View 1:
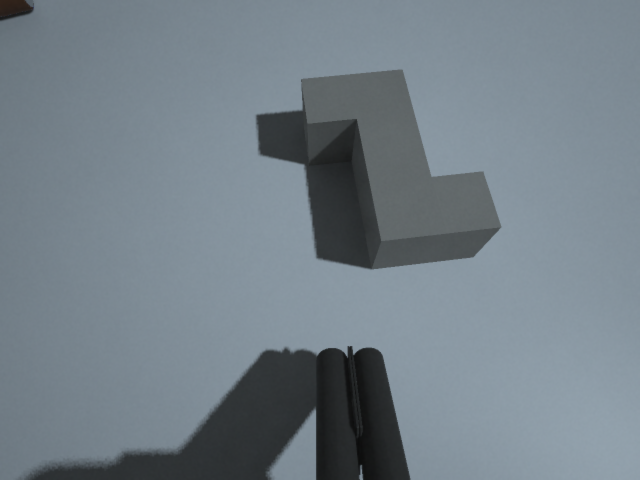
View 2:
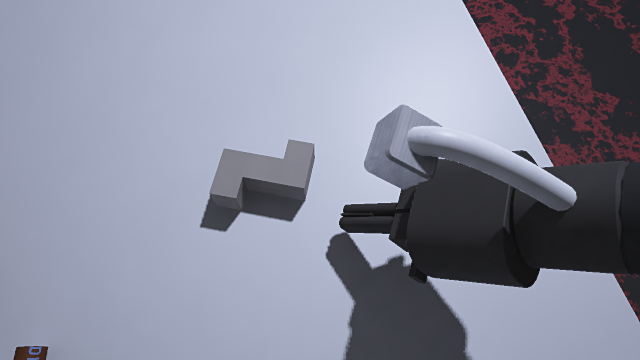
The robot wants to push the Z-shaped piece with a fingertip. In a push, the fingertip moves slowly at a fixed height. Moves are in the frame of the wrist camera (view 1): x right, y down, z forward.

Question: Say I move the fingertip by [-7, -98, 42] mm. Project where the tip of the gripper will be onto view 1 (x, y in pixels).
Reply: [326, 109]

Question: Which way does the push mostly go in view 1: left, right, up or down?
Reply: up

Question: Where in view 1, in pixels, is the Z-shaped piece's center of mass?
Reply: [387, 168]

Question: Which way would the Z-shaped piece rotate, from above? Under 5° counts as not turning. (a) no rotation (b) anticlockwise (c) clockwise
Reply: c
